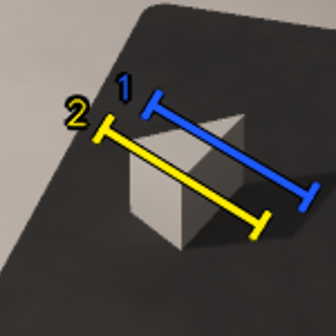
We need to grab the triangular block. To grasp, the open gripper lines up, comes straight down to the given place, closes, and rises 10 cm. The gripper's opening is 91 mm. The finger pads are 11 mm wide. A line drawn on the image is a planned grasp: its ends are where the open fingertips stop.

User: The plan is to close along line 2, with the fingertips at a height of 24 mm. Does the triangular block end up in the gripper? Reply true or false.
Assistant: true
